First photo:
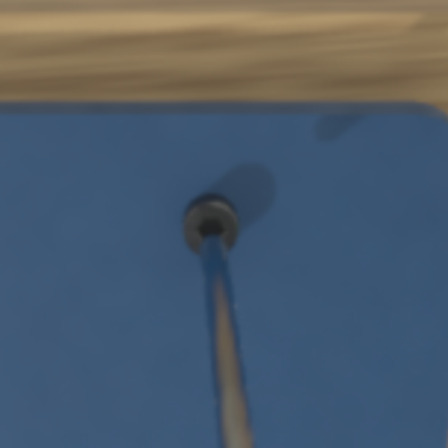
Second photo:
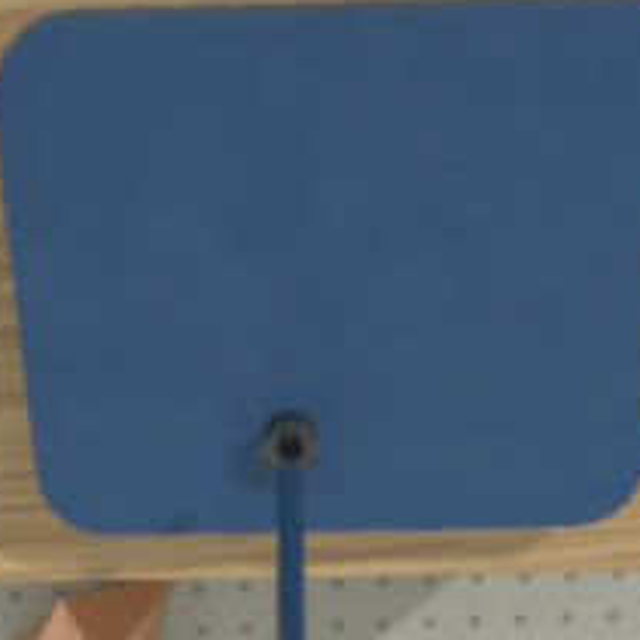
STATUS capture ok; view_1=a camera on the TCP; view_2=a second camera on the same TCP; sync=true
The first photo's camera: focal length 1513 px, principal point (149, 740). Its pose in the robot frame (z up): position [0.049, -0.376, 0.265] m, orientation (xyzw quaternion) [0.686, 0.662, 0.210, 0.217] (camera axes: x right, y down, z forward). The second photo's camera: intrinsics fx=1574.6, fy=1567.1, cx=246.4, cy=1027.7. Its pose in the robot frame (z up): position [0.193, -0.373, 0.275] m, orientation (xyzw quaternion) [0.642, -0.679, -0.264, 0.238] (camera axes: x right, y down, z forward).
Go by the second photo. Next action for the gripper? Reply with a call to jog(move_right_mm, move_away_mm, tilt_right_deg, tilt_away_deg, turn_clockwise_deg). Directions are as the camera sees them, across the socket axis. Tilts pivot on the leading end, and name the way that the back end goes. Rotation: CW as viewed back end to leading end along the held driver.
jog(0.0, 0.0, 0, 0, 0)
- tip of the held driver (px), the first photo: (212, 246)
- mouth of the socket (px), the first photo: (211, 231)
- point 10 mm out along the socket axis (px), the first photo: (213, 254)
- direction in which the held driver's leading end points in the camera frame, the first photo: [0.00, -0.58, 0.82]
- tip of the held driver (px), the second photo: (290, 470)
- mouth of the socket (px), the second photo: (290, 449)
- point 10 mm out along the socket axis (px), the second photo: (290, 479)
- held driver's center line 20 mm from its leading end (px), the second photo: (290, 534)
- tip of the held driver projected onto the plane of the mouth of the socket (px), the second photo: (290, 450)
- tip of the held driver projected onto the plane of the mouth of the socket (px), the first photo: (211, 230)
